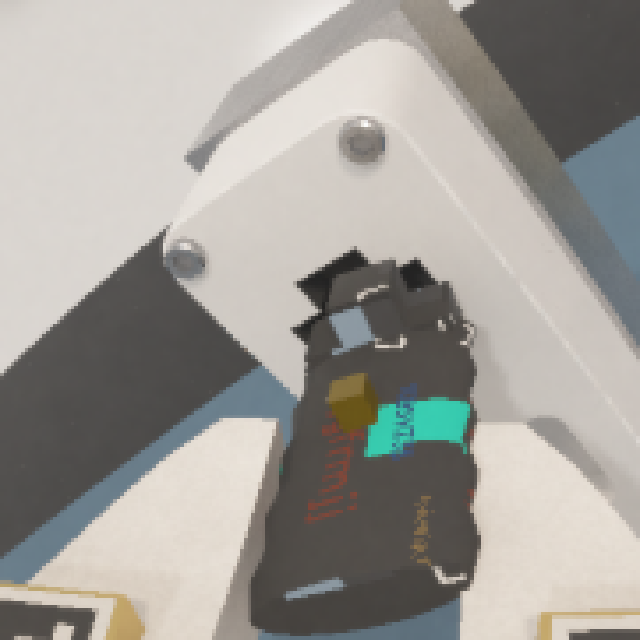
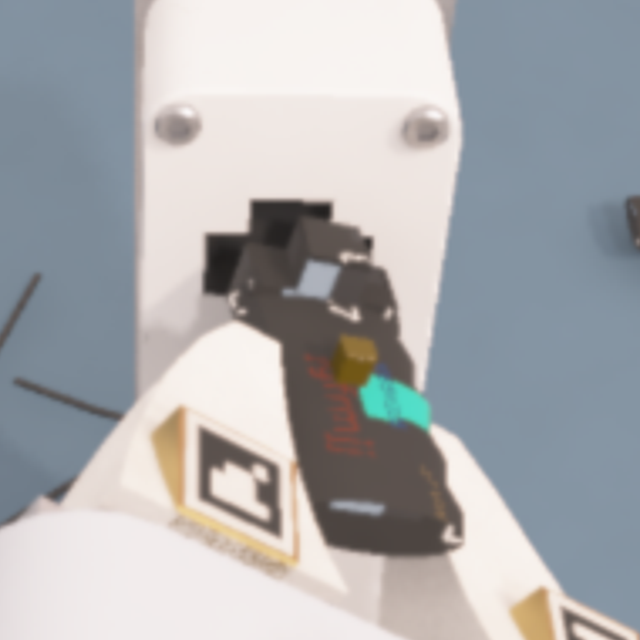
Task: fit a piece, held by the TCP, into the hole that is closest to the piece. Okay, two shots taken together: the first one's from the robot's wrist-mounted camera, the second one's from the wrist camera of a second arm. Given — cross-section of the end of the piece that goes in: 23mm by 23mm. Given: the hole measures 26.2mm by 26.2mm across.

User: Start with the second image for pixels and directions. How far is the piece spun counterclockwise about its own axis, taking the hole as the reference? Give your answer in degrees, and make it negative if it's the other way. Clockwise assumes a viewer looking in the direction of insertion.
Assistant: -15
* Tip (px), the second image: (305, 278)
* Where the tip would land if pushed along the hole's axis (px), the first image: (392, 317)
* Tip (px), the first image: (391, 324)
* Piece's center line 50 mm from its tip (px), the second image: (361, 489)
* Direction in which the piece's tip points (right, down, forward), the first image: [-0.05, -0.57, 0.82]
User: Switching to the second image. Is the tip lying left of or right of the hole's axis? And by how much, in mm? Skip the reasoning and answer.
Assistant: Right, 2.8 mm
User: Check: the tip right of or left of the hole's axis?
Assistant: Right
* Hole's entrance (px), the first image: (374, 320)
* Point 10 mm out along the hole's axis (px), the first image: (367, 361)
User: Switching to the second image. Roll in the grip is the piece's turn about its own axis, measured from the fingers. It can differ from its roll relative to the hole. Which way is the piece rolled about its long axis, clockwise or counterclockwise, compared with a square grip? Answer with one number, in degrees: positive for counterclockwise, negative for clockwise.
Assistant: 19
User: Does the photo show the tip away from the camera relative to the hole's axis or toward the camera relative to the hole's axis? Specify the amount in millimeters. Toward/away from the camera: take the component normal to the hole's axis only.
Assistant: Away, 1.3 mm
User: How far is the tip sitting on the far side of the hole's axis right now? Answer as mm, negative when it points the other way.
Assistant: 1.3
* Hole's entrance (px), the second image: (286, 265)
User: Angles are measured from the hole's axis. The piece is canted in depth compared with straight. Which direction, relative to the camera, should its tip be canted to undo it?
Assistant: Toward the camera
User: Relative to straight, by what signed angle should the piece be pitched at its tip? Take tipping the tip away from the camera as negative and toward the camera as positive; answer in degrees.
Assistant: +5°
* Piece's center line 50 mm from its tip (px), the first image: (362, 549)
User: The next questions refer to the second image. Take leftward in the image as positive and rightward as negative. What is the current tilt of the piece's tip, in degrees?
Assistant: 6°
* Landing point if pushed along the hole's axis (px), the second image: (305, 270)
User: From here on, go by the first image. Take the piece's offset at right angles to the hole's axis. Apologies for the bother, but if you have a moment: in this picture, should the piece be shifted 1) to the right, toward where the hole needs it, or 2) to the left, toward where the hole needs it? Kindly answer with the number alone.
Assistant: 2
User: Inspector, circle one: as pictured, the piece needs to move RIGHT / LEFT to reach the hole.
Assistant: Left
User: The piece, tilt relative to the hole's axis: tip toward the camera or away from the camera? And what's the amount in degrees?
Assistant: Away, 8 degrees
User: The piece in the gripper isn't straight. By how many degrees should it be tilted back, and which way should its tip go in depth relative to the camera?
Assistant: 8°, tip toward the camera
